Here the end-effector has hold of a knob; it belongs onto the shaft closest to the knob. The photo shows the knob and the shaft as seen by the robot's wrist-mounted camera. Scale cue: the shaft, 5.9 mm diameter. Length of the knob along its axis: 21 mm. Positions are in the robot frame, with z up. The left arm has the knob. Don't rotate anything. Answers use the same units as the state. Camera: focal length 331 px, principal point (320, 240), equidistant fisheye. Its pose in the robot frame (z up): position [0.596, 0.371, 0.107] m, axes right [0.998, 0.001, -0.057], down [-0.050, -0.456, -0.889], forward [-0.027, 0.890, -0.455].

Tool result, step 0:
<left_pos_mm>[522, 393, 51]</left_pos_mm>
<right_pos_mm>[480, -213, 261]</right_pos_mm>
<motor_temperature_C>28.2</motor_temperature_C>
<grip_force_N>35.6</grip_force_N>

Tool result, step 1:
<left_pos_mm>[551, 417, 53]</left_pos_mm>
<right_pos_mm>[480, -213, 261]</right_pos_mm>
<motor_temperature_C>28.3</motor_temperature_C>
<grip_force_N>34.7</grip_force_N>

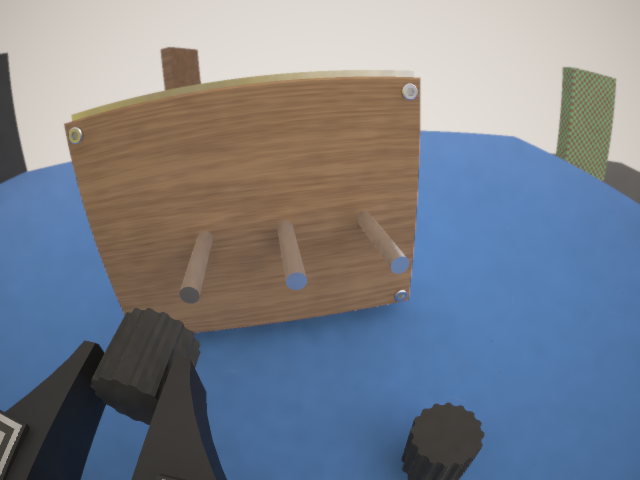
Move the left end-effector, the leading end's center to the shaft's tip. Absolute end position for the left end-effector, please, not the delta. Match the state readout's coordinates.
[556, 431, 57]
